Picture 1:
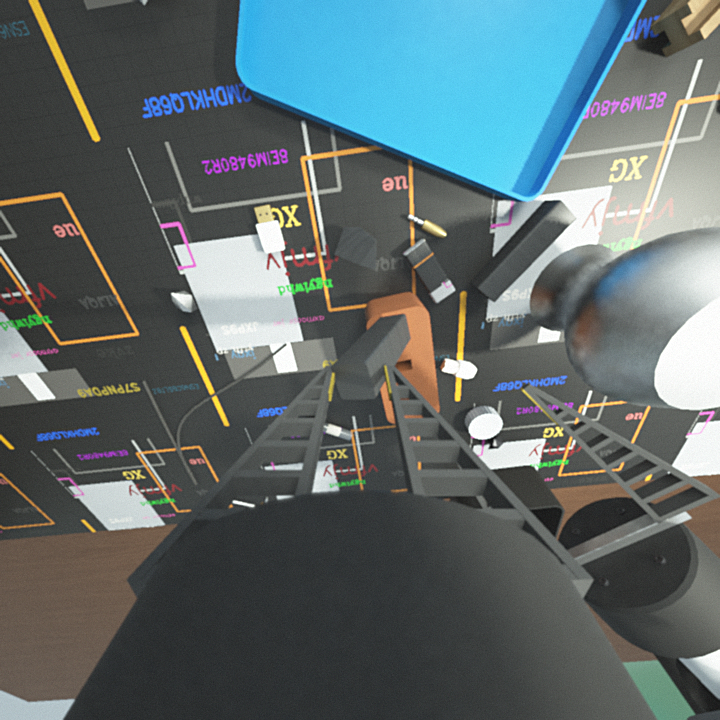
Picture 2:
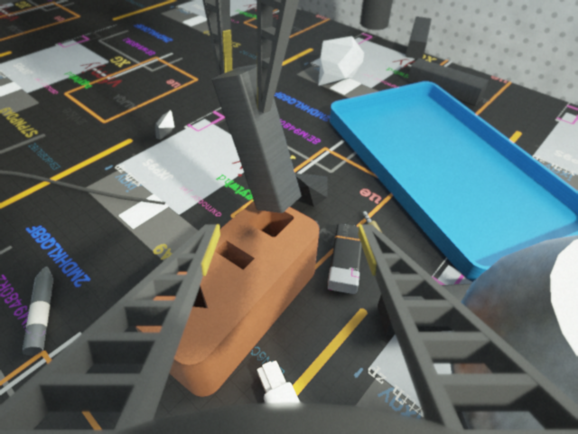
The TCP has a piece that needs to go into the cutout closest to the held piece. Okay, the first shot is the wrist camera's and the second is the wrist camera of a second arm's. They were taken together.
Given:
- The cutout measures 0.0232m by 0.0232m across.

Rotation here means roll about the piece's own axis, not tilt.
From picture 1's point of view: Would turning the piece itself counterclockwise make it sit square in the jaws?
no
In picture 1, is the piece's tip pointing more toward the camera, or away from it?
away
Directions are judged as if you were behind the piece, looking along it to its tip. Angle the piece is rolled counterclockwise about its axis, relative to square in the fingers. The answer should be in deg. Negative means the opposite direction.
16.6
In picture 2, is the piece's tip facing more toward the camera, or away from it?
away
